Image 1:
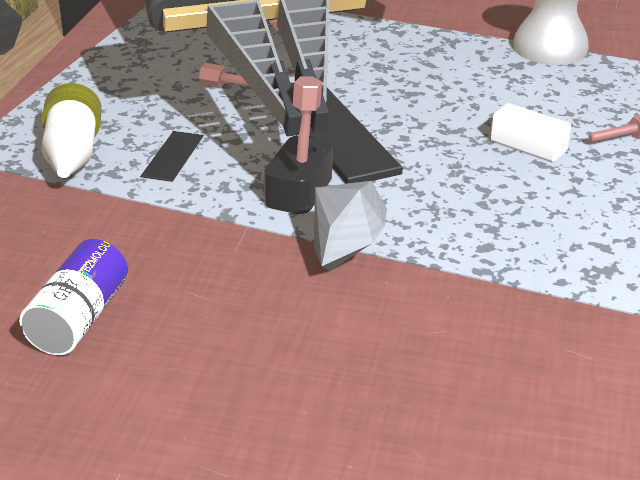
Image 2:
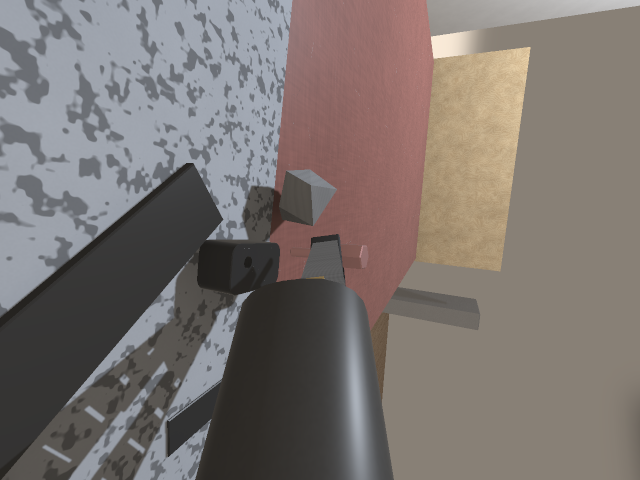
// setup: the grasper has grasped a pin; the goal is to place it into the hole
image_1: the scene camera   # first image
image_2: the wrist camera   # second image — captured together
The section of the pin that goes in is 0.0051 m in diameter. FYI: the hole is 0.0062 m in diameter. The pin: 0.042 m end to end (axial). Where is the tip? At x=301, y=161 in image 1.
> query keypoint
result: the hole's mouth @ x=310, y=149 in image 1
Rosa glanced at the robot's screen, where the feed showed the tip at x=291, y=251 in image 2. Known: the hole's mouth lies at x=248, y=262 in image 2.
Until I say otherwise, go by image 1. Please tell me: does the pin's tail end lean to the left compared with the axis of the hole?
no
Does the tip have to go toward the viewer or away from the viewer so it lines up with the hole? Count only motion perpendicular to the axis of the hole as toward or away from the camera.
away
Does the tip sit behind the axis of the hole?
no
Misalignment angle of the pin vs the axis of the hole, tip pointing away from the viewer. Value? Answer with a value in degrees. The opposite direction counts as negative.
-3
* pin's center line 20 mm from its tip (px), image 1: x=304, y=124
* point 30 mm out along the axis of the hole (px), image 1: x=310, y=96
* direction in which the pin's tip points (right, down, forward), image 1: [-0.08, 0.85, 0.52]
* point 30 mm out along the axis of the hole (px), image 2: x=303, y=271
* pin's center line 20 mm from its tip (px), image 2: x=324, y=254
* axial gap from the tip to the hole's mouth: 9 mm
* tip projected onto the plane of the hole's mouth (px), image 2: x=277, y=249
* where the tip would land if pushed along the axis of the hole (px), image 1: x=301, y=177
